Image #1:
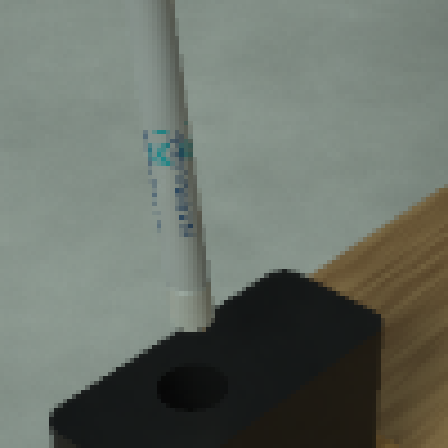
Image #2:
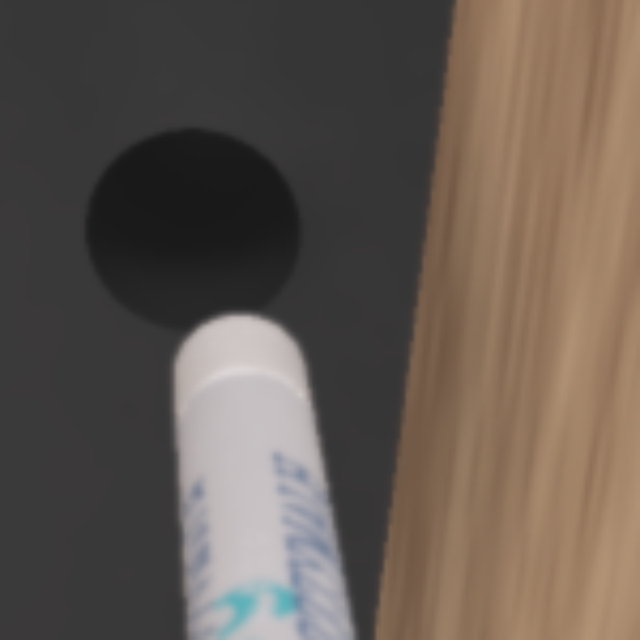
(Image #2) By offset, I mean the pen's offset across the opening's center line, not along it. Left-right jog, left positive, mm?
3.7 mm
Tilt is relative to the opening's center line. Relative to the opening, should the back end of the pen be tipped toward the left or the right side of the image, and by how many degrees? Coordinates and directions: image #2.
Toward the left side, 3 degrees
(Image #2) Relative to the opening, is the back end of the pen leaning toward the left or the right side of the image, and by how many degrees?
Toward the right side, 3 degrees
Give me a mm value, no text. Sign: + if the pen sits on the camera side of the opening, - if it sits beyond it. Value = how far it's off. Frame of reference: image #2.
-4.8
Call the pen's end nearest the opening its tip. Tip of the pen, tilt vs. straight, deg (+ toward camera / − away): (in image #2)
-3°
